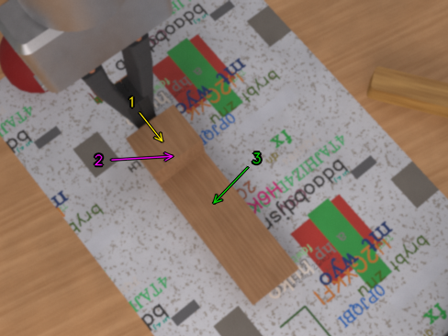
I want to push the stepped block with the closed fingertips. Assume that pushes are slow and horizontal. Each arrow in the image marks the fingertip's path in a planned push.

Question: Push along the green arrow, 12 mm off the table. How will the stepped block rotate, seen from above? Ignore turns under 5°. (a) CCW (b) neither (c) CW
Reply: c
